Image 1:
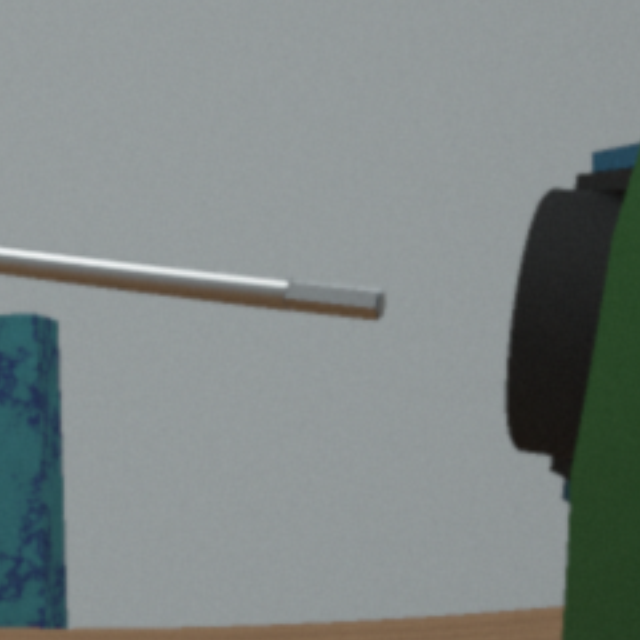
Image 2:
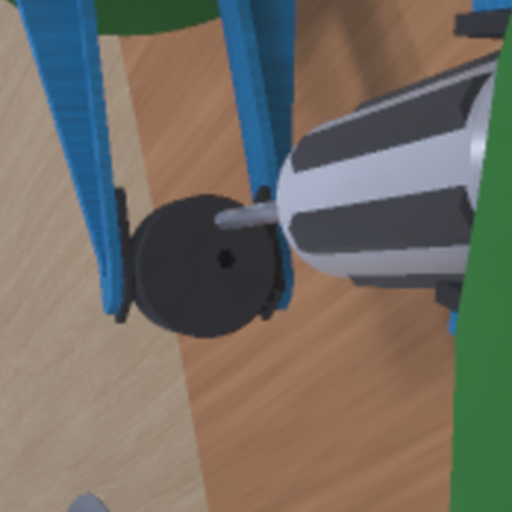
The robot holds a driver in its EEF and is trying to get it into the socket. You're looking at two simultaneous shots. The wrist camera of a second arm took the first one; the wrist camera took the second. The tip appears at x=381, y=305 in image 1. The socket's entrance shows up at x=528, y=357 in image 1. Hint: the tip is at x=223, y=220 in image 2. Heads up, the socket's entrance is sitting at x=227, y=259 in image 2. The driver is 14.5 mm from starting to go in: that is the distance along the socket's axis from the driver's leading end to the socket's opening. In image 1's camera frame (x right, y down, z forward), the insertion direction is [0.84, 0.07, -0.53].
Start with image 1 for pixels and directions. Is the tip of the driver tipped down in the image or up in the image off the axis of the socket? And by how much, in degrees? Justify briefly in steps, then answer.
Tip at x=381, y=305
30 mm back along its center line: x=121, y=275
If it were straight, that would be at x=122, y=270
The difference has a component of 4.3 px down in the image
At about 9.05 px/mm, that's 4.3 / 9.05 = 0.5 mm
Its tail end leans asin(0.5 / 30) = 1° that way, so its tip points up in the image
Answer: 1° up

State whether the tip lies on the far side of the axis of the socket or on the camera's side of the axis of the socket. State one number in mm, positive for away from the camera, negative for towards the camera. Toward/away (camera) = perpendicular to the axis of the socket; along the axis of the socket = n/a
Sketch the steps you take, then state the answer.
Image 1: tip at x=381, y=305, socket at x=528, y=357
Image 2: tip at x=223, y=220, socket at x=227, y=259
Let g be the gap along the axis, d the offset away from image 1's camera, and s the offset downward in image 1
s ≈ -3.3 mm
In image 1 it looks 15.6 mm out along the axis: 0.98 g - 0.18 d = 15.6
In image 2 it looks -7.0 mm across the axis (down is positive): 1.0 d - 0.06 s = -7.0
Solving: g = 14.6 mm, d = -7.2 mm
Answer: -7.2

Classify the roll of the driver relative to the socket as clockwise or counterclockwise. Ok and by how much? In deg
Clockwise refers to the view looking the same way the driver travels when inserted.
Hard to tell from this view: somewhere between 18° counterclockwise and 55° counterclockwise. A closer look or another angle would help.
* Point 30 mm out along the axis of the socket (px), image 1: x=263, y=321
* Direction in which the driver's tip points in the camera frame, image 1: [0.85, 0.06, -0.53]
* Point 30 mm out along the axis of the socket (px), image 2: x=264, y=258
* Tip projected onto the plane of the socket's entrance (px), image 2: x=207, y=222
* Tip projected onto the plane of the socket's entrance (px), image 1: x=520, y=322
